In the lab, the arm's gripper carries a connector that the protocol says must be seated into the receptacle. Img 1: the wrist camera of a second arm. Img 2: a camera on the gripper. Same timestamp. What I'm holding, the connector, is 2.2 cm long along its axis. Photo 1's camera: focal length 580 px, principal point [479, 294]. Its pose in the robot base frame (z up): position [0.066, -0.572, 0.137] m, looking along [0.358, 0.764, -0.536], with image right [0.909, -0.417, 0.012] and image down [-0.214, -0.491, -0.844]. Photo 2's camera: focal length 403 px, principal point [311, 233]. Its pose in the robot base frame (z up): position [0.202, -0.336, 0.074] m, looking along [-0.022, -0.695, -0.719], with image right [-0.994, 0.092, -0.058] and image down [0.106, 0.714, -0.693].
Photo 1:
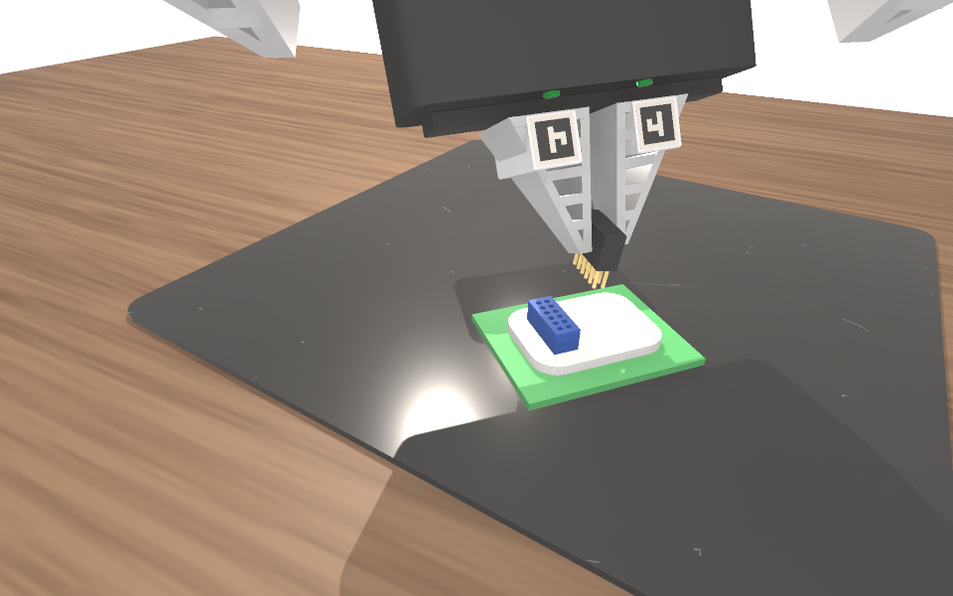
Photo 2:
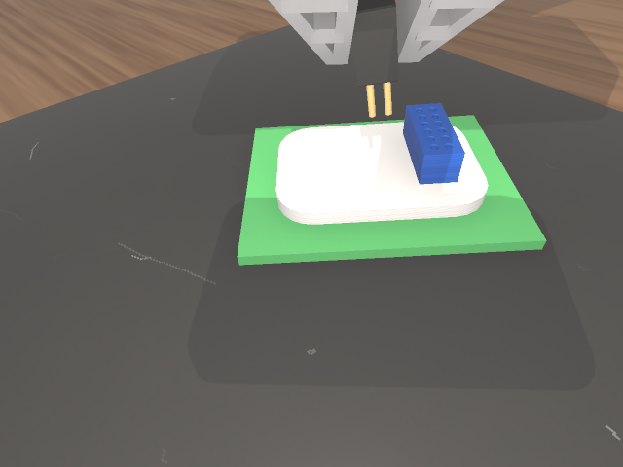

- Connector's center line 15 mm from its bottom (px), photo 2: [374, 26]
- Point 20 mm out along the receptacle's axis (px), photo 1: [558, 267]
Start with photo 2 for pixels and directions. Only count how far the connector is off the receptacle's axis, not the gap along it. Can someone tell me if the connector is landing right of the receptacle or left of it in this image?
It's landing left of it.
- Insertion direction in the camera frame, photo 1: [-0.01, 0.84, 0.54]
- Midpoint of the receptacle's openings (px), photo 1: [553, 314]
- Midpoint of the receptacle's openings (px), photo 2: [433, 127]
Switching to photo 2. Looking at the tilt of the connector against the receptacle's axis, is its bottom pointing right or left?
Right
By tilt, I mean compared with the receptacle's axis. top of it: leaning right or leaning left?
left
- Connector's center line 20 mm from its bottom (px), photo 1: [601, 226]
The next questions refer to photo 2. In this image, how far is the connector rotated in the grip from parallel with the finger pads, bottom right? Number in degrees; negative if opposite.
10
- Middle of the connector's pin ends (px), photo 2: [379, 95]
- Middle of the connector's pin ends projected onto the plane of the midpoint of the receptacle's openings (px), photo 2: [376, 138]
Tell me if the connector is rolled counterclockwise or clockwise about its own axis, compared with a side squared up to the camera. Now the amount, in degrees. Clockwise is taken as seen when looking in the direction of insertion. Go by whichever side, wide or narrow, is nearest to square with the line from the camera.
0°
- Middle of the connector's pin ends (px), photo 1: [588, 275]
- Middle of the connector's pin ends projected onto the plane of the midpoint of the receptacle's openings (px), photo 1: [584, 301]
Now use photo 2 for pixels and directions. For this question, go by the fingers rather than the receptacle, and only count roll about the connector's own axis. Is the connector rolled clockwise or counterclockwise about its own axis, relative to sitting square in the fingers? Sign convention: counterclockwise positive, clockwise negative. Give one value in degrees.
-6
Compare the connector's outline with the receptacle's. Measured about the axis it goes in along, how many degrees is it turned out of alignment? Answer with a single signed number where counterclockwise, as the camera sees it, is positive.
-6 degrees
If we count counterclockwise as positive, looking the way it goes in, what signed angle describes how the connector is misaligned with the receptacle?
-6°
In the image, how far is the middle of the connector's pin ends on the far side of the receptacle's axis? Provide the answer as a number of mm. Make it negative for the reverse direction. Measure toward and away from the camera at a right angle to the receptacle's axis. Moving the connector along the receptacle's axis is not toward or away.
-7.2
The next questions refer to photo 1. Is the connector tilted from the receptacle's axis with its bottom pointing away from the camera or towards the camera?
Towards
